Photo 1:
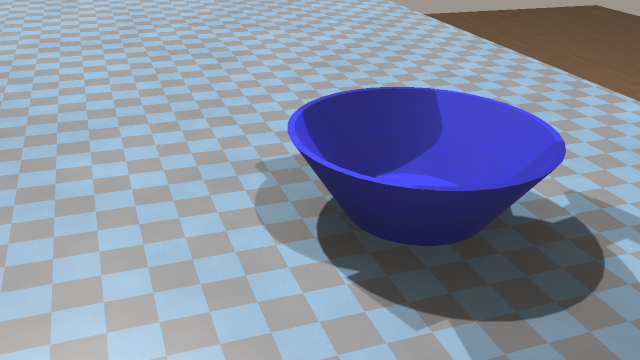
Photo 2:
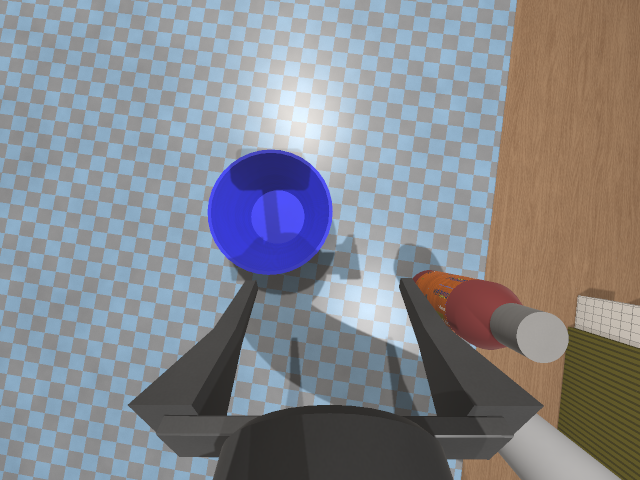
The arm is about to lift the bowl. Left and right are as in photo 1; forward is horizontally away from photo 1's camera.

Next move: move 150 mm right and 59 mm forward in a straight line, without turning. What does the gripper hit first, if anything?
The bottle
